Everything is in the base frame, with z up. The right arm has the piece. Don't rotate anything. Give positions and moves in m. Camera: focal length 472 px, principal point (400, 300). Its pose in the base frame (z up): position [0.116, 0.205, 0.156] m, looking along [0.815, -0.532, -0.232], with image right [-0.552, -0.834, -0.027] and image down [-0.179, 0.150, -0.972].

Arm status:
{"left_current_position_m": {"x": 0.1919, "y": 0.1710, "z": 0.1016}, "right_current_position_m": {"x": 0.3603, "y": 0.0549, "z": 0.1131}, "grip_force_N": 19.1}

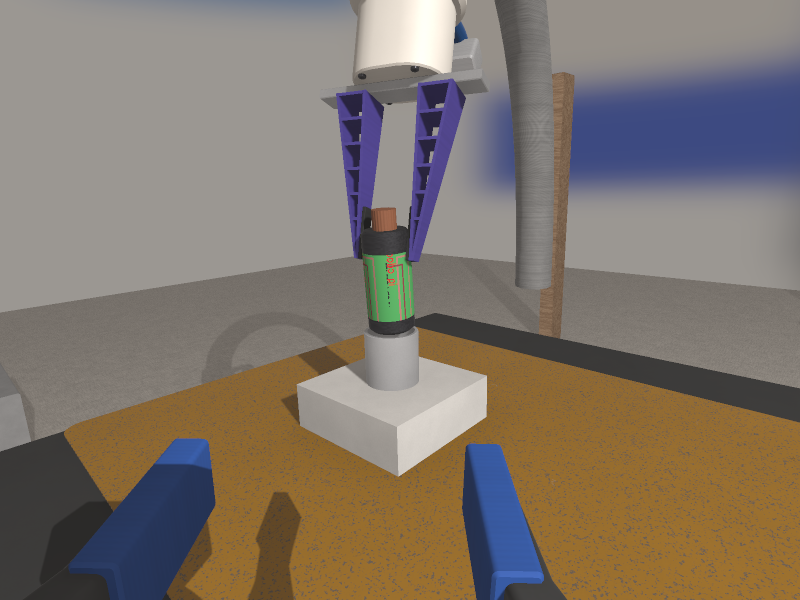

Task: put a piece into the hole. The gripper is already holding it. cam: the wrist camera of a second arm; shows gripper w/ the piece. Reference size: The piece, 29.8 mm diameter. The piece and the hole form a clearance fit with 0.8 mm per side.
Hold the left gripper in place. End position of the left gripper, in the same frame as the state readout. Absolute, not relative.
{"x": 0.1919, "y": 0.1710, "z": 0.1016}
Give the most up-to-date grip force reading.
19.1 N
